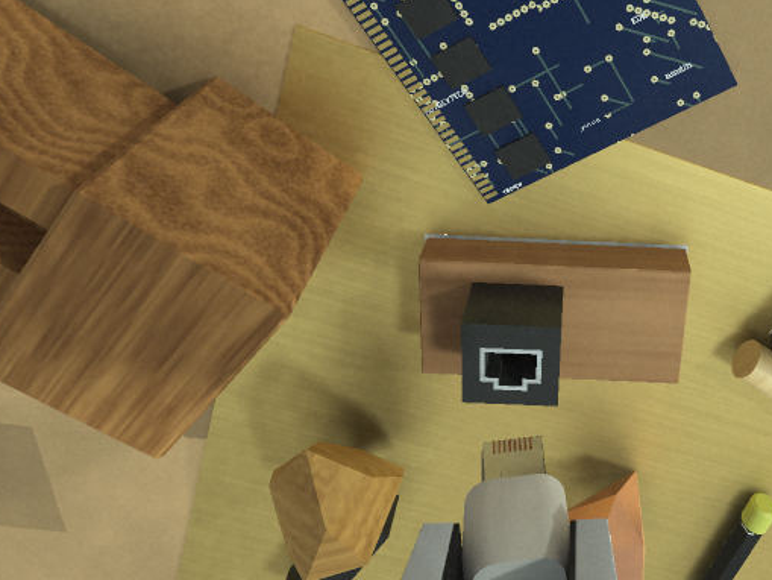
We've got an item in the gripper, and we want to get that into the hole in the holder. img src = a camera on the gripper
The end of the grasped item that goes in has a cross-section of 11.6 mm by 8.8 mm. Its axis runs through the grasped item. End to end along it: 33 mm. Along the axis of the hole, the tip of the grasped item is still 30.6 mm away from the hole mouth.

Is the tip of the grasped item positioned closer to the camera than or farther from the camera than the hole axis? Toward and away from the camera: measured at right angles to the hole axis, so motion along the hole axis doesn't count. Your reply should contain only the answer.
closer
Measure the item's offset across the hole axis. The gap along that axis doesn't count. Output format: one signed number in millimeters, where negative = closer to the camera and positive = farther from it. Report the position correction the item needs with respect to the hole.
3.8
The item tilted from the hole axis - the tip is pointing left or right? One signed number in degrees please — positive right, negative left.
-6.1
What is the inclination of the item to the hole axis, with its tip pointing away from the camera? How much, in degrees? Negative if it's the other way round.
8.1
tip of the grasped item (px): [513, 452]
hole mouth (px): [510, 365]
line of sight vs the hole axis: 38.4°
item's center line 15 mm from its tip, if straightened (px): [505, 517]
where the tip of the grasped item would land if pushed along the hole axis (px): [525, 354]
